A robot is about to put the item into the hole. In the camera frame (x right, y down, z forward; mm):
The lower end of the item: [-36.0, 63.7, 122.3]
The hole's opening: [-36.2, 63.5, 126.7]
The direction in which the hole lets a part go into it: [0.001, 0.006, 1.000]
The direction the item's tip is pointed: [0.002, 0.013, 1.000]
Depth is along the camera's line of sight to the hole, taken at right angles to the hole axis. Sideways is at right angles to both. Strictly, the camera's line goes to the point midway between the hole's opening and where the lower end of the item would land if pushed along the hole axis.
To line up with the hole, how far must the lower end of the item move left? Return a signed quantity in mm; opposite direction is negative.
0
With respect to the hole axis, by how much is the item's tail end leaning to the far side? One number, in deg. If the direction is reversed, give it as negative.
0
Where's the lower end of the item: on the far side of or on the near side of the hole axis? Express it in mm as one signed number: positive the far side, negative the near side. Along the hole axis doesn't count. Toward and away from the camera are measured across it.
0
